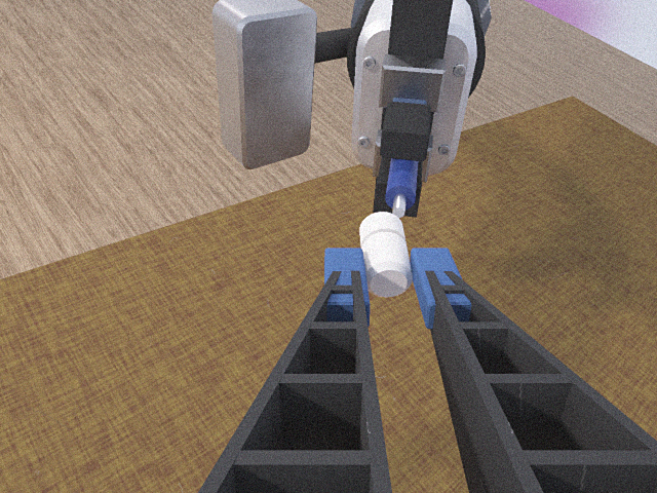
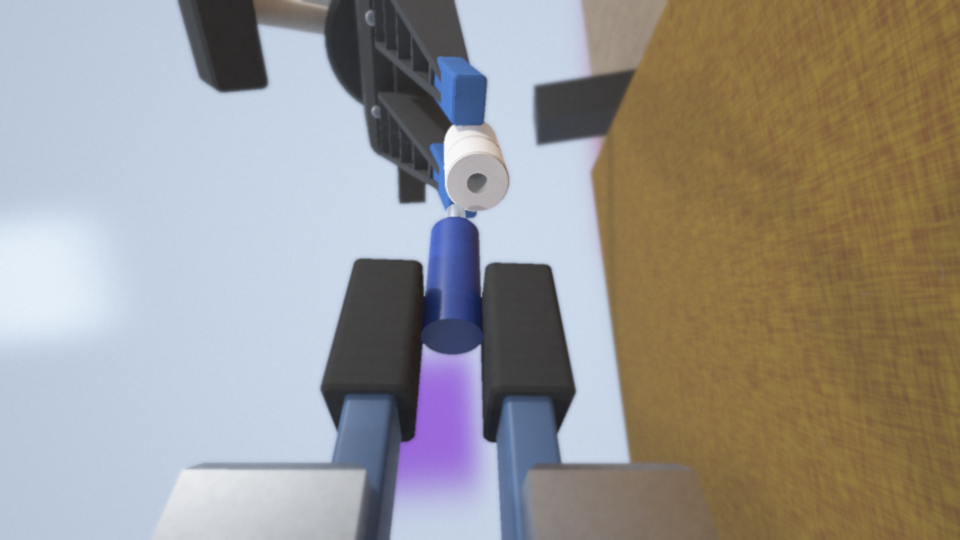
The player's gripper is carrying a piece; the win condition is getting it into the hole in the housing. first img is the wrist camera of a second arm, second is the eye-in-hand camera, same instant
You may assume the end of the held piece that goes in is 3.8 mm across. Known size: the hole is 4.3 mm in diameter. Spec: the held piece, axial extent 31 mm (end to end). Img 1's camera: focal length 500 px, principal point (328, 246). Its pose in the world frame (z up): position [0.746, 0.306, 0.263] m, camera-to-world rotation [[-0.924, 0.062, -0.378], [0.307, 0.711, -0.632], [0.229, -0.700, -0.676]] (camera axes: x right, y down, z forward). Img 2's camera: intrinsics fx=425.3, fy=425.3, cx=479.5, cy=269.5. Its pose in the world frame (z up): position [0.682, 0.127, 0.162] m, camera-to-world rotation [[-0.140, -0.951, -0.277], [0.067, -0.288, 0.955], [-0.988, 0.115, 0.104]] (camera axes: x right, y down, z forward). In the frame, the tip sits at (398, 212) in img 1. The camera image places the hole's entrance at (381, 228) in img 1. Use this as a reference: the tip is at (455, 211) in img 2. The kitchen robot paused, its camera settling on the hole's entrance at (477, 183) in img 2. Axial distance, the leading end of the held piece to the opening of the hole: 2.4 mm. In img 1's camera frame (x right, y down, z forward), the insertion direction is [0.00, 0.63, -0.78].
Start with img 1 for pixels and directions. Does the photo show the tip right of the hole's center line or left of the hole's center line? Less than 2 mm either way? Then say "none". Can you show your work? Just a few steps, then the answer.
Tip at (398, 212), hole at (381, 228)
Gap along the axis ≈ 2.4 mm
Pushed straight in, it lands at (399, 217)
Its miss has a component of 19.9 px right
Scale that way ≈ 3.4 px/mm
Offset = 19.9 / 3.4 = 5.9 mm
Answer: right
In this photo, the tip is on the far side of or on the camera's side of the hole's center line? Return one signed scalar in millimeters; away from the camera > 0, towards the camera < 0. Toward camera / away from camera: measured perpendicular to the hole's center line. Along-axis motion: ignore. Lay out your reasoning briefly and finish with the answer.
Img 1: tip at (398, 212), hole at (381, 228)
Img 2: tip at (455, 211), hole at (477, 183)
Let g be the gap along the axis, d the offset away from img 1's camera, and s the offset to the right in img 1
s ≈ 5.9 mm
In img 1 it looks 4.0 mm out along the axis: 0.6 g - 0.8 d + 0.03 s = 4.0
In img 2 it looks 4.7 mm out along the axis: 0.41 g + 0.38 d + 0.83 s = 4.7
Solving: g = 2.3 mm, d = -3.0 mm
Answer: -3.0
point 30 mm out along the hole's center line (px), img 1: (374, 176)
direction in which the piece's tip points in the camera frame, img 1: [-0.17, 0.64, -0.75]
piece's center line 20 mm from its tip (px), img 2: (453, 285)
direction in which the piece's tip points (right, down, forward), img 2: [-0.02, -0.71, 0.71]
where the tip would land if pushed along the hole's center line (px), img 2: (455, 205)
